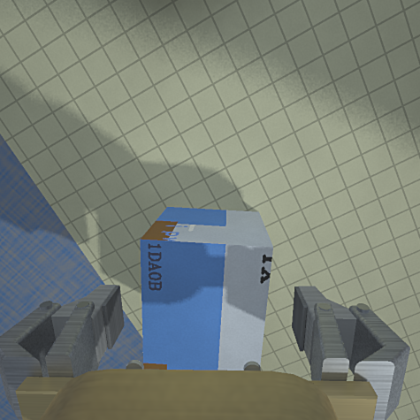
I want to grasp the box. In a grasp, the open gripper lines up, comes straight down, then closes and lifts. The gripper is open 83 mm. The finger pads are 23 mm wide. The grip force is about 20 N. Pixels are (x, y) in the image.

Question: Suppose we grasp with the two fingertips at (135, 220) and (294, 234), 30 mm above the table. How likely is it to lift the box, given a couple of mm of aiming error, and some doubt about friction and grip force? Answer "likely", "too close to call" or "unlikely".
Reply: likely
